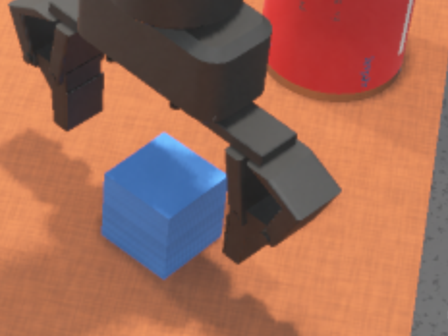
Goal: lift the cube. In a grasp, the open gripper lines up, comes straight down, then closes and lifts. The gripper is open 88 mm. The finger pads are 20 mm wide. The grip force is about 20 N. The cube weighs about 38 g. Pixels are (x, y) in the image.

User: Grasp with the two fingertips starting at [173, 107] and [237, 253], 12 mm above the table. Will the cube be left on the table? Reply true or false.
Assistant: true
